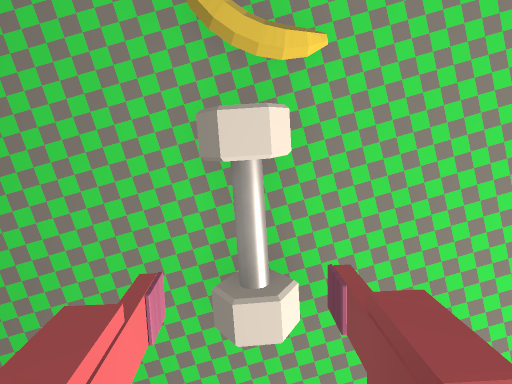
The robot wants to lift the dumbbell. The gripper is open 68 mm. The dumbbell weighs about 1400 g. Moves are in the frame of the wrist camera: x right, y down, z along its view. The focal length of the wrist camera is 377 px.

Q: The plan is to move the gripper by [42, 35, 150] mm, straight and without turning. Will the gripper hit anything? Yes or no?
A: Yes

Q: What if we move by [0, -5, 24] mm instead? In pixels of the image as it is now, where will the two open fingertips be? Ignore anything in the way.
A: [176, 268] and [317, 262]
